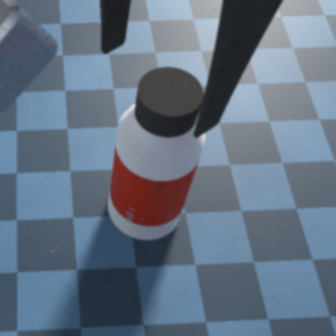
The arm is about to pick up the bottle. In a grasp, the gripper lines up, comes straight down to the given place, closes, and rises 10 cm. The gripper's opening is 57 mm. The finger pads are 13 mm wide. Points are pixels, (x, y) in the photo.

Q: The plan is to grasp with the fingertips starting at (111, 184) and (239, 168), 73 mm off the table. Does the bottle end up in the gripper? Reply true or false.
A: false
